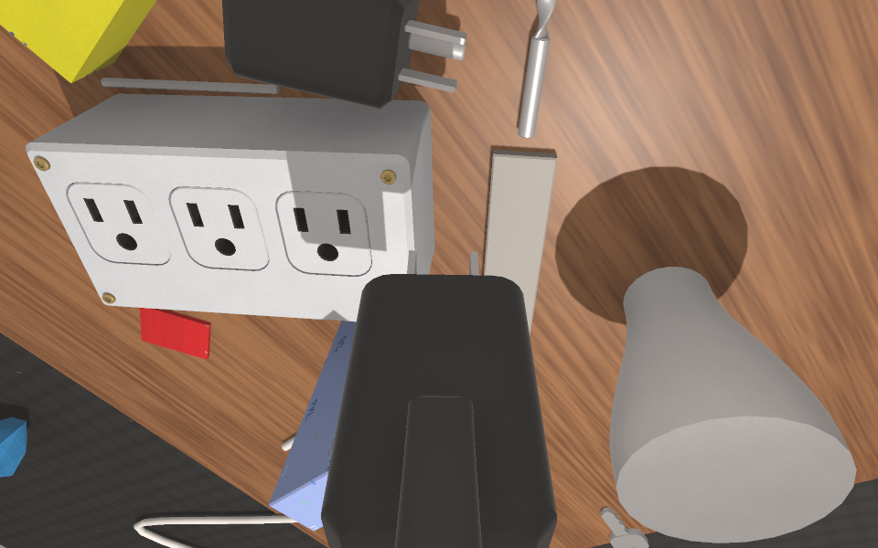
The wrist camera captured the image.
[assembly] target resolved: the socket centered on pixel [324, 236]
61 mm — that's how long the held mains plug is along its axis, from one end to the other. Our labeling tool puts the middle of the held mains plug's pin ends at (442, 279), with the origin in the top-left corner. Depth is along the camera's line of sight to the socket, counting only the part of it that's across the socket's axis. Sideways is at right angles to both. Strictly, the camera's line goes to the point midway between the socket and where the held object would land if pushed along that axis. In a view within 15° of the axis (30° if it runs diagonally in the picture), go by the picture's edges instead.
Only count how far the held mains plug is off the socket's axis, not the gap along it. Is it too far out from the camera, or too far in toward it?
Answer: Too far in toward the camera, 28 mm.
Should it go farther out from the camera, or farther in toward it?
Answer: Farther out from the camera, 28 mm.
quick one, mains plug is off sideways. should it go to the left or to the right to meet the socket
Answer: to the left
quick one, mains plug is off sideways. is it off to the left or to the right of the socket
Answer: to the right
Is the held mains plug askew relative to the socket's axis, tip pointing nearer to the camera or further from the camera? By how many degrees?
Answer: 1 degree nearer
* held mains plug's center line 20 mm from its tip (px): (441, 349)
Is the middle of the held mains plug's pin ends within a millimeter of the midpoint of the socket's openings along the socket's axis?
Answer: no
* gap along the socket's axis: 36 mm
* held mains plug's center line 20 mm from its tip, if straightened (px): (430, 344)
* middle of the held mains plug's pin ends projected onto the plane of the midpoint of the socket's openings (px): (458, 199)
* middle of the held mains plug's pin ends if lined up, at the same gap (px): (281, 316)
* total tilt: 7 degrees
